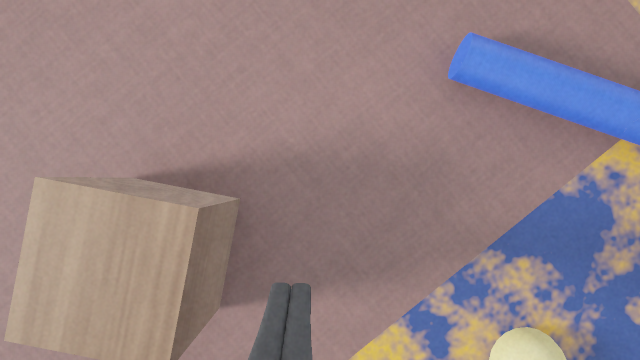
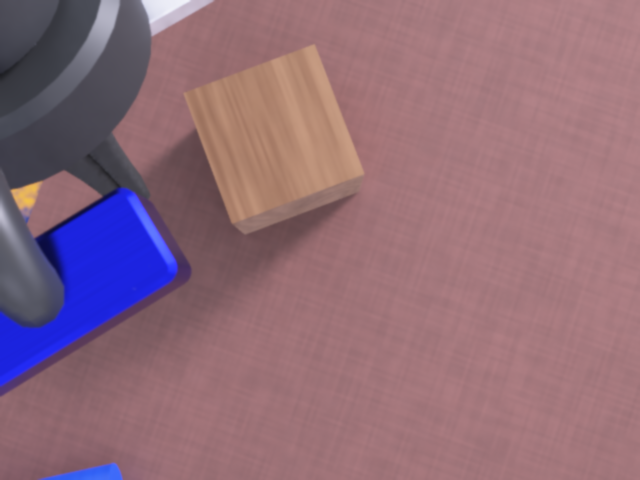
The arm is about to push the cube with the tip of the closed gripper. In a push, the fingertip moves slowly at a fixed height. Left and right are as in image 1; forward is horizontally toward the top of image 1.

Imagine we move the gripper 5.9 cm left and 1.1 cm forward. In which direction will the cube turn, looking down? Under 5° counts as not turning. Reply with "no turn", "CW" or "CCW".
no turn

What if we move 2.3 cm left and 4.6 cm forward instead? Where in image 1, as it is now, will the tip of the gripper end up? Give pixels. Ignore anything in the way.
[225, 163]
